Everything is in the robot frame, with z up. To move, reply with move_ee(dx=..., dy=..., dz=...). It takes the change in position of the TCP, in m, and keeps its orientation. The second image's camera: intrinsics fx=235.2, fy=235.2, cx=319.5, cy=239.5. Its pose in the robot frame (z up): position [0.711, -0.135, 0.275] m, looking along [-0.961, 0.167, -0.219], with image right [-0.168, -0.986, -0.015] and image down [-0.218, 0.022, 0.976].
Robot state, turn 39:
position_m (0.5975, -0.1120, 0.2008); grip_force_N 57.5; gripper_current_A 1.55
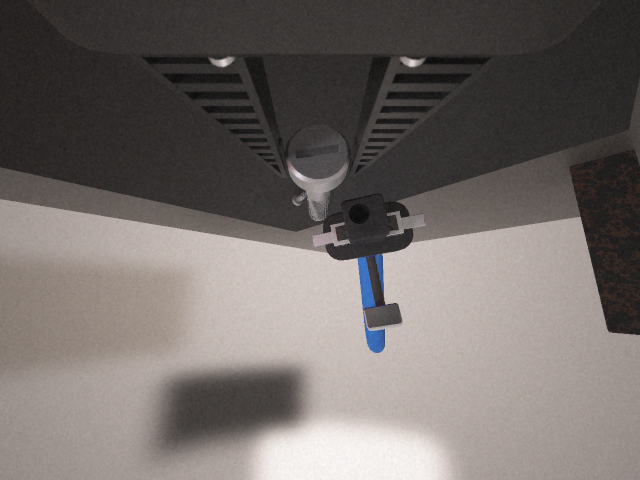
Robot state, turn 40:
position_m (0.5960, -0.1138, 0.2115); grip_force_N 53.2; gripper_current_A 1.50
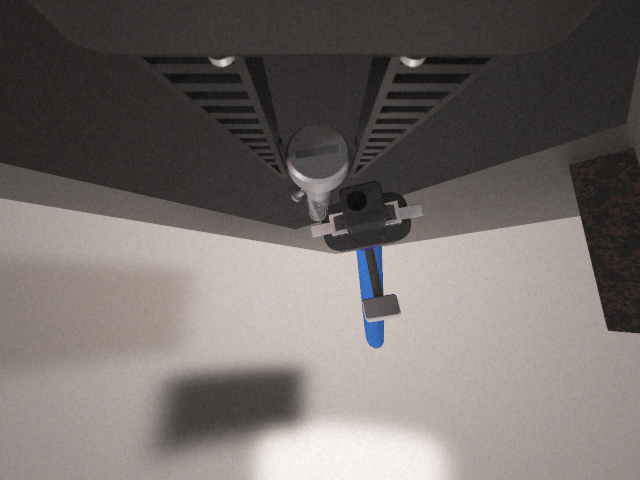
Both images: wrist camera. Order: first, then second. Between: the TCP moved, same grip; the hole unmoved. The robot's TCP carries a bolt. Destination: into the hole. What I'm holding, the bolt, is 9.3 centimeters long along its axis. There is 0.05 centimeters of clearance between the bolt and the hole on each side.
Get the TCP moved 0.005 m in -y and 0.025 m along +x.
move_ee(dx=0.0250, dy=-0.0050, dz=0.0000)
